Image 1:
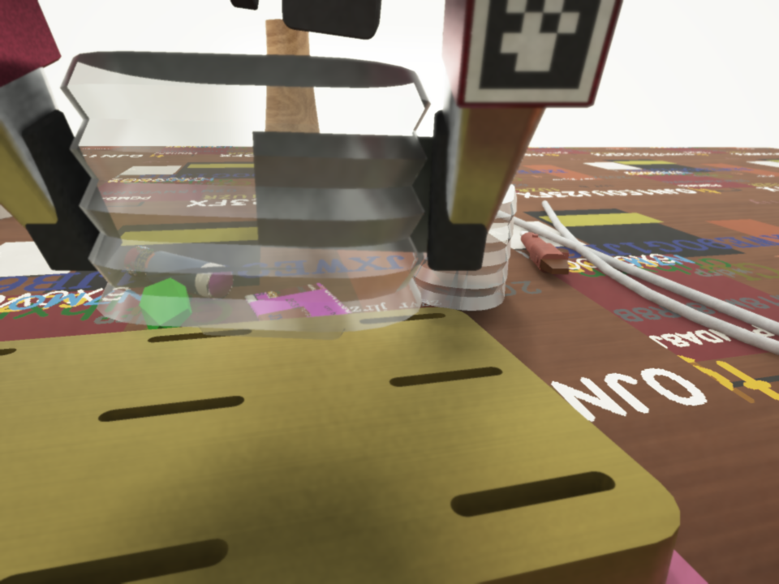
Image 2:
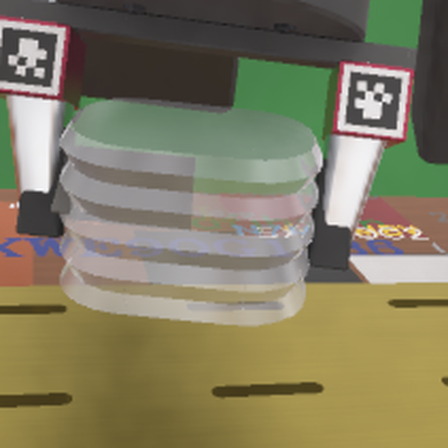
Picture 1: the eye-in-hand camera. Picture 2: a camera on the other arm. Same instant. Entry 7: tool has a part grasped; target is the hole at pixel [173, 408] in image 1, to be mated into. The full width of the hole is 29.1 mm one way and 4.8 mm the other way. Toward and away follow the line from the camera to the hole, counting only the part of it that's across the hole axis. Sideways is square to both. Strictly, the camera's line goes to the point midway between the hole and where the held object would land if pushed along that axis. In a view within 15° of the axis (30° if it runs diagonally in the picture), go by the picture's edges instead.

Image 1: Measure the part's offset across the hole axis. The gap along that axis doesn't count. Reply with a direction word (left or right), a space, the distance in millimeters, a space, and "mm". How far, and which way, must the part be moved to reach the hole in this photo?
left 20.4 mm

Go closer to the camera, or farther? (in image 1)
Farther.

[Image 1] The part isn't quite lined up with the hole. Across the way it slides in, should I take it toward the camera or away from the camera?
away

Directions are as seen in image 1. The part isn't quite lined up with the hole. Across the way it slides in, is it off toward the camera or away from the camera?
toward

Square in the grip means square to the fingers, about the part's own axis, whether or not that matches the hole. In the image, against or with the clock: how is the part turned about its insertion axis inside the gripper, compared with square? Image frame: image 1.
with the clock

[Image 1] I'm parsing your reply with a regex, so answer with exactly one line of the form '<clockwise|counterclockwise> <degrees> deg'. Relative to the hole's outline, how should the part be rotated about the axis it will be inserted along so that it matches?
counterclockwise 16 deg
